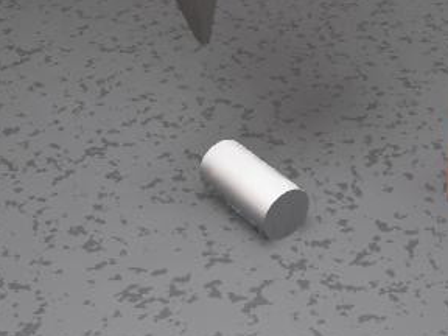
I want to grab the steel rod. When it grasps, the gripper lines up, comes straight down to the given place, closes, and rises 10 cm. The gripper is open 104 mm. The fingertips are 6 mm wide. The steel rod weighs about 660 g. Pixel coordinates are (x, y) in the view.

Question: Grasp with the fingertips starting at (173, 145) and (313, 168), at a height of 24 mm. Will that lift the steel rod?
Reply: No.
